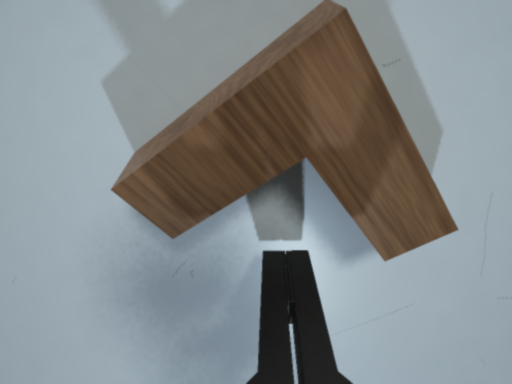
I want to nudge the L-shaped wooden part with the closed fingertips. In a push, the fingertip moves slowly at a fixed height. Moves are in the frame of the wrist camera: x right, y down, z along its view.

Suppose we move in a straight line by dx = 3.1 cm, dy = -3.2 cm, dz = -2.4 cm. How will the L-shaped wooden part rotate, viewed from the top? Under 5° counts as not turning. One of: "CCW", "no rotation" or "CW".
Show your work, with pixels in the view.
The push goes from [284, 262] to [394, 171].
In the view, it goes mostly right.
The center of mass is at [299, 151].
The push's line passes below the center of mass.
Pushing right, below the center of mass, turns it counterclockwise.
Answer: CCW
